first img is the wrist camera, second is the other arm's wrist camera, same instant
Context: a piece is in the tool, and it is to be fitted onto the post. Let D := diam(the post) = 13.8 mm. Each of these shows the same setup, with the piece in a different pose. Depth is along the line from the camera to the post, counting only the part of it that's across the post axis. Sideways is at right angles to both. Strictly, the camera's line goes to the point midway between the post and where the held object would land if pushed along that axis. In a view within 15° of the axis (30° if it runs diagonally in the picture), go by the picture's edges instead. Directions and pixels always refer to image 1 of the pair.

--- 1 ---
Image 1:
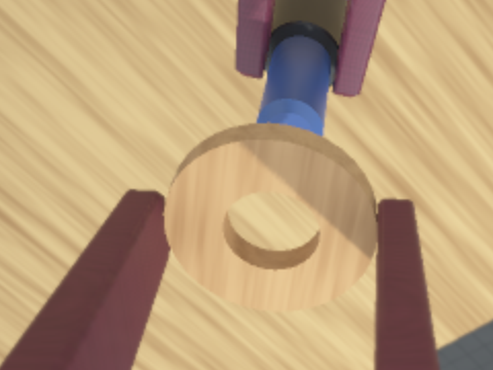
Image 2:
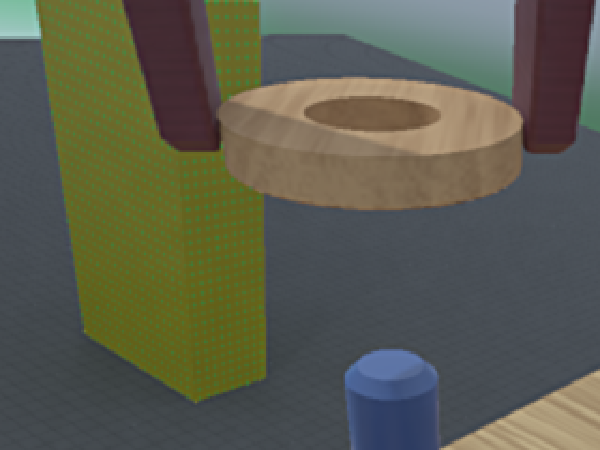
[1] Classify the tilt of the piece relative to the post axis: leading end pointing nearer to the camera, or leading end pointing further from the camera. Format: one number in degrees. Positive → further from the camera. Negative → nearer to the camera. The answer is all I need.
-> 0.0
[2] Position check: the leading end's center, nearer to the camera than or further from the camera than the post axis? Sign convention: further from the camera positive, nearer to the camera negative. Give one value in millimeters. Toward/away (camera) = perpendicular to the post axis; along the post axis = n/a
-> 0

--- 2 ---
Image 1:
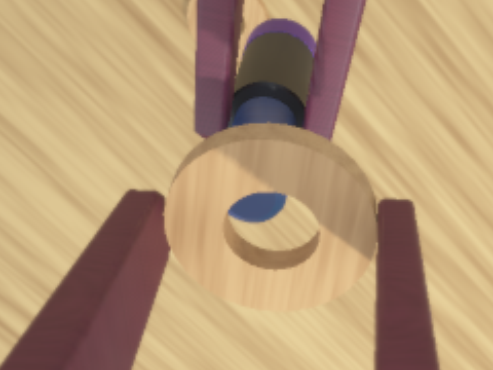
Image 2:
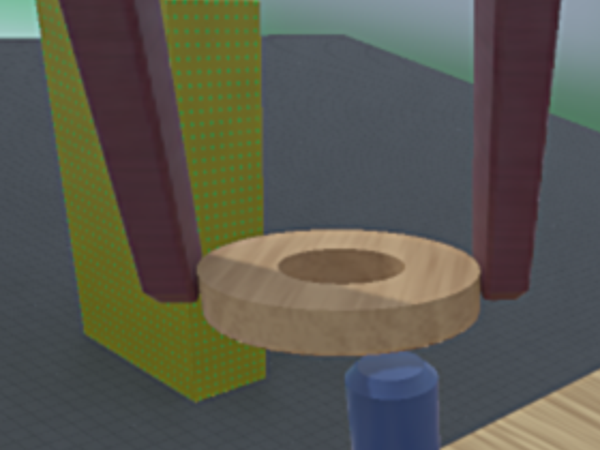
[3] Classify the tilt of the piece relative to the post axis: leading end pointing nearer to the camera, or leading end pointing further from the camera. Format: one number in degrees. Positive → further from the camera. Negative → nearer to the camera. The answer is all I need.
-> -5.4
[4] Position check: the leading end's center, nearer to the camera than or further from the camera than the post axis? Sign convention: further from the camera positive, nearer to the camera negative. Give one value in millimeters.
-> -3

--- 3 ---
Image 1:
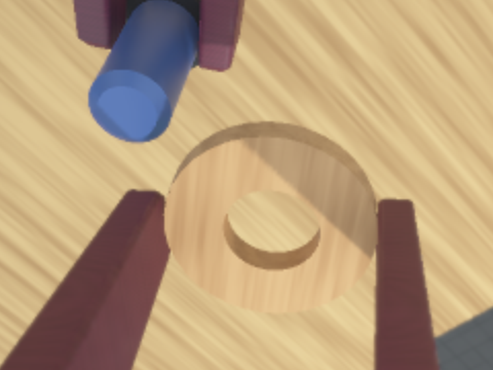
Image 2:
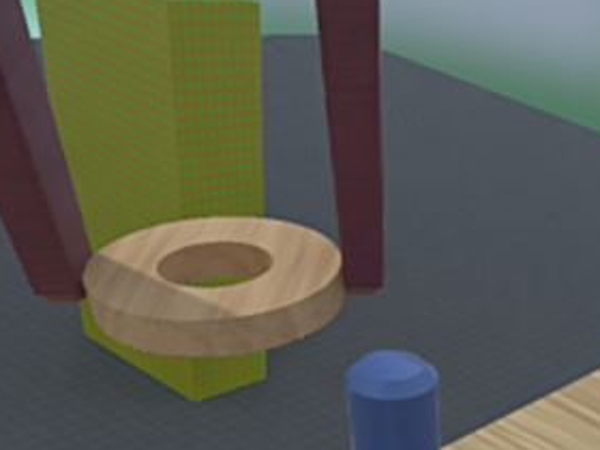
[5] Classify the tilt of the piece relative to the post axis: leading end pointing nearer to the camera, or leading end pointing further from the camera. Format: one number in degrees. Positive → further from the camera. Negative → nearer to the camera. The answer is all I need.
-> 2.4
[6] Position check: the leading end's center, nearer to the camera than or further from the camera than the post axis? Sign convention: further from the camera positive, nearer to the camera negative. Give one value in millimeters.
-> 8
